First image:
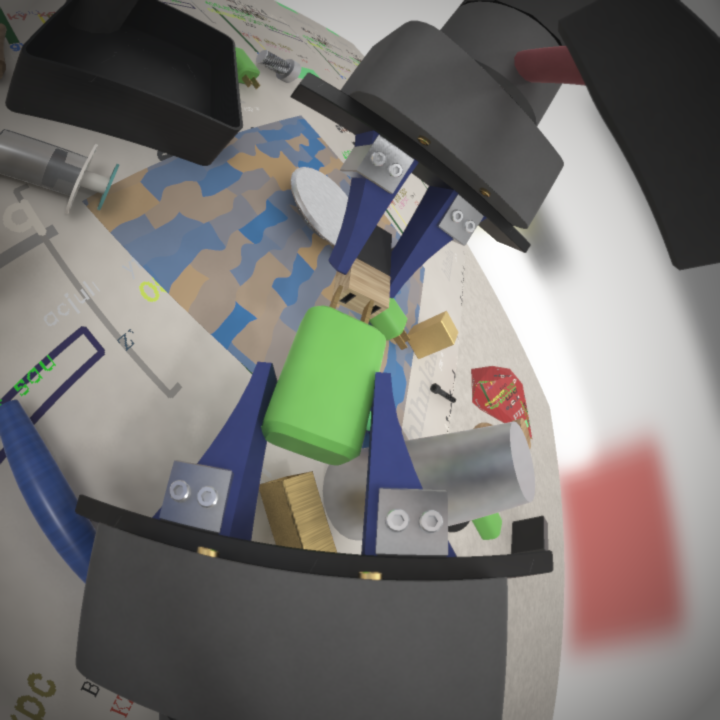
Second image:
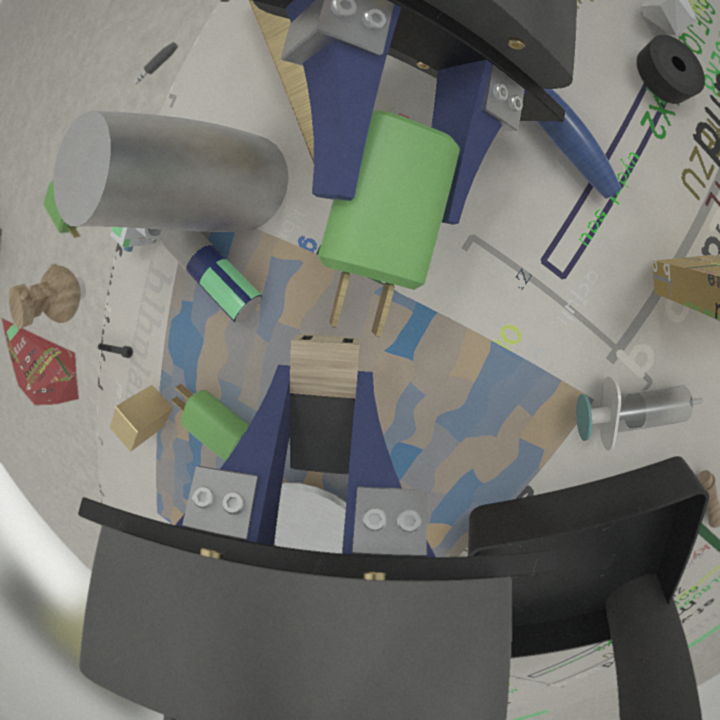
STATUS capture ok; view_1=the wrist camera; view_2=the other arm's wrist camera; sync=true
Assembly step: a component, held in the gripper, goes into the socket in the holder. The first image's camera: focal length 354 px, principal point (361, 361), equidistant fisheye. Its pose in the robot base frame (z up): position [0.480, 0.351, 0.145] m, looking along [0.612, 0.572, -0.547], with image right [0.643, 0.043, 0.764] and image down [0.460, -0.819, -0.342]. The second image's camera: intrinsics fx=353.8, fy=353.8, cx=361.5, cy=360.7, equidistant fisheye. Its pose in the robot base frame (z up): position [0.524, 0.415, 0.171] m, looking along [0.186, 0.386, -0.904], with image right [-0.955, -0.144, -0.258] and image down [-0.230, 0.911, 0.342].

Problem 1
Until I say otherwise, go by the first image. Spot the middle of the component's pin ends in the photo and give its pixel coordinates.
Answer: (354, 296)
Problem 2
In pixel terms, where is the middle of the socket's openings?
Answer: (360, 304)
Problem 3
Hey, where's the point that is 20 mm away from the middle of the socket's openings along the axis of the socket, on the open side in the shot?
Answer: (356, 348)
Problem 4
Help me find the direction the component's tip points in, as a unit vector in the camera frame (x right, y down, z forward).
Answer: [0.22, -0.83, 0.51]
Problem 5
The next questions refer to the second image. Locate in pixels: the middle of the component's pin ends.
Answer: (354, 330)
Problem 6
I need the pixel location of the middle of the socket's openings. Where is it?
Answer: (327, 339)
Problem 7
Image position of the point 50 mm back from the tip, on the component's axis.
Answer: (399, 161)
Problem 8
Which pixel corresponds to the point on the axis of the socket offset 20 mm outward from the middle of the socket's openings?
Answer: (331, 273)
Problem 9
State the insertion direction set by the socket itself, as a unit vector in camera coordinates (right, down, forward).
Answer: [-0.07, 0.97, 0.23]
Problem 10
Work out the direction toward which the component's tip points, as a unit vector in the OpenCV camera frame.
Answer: [-0.25, 0.94, 0.23]
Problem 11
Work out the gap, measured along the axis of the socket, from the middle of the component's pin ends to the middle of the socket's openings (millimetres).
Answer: 4 mm
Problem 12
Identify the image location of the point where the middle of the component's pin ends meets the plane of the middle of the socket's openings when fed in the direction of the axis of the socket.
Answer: (353, 345)
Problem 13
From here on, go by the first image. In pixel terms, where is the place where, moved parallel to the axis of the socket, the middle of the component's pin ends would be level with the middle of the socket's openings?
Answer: (355, 287)
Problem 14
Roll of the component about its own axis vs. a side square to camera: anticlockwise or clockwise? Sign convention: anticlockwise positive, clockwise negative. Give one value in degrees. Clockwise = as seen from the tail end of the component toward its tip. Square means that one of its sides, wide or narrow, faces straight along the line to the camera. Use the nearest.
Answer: -12
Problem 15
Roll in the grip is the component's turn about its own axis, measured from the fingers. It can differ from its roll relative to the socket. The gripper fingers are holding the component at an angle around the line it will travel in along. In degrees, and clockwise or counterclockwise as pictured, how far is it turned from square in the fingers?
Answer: 22 degrees, clockwise
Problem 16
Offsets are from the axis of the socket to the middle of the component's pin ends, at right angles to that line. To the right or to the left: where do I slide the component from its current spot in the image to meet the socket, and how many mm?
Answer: To the right, 3 mm
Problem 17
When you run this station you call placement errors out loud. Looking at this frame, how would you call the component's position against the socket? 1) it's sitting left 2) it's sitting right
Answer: 1
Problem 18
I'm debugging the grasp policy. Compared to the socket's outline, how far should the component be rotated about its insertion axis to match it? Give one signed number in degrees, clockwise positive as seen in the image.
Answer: 13°
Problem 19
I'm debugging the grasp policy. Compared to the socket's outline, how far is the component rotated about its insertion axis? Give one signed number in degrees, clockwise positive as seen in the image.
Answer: -13°
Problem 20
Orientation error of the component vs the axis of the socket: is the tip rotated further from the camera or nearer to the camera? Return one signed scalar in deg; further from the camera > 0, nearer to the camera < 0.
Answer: 6
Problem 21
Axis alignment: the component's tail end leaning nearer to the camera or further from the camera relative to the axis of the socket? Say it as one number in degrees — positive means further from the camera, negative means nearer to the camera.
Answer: -6
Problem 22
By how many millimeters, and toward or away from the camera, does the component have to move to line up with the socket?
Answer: 11 mm away from the camera.
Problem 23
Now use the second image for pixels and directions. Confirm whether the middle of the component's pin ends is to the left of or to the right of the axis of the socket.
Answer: Right
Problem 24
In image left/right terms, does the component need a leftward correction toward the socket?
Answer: Yes
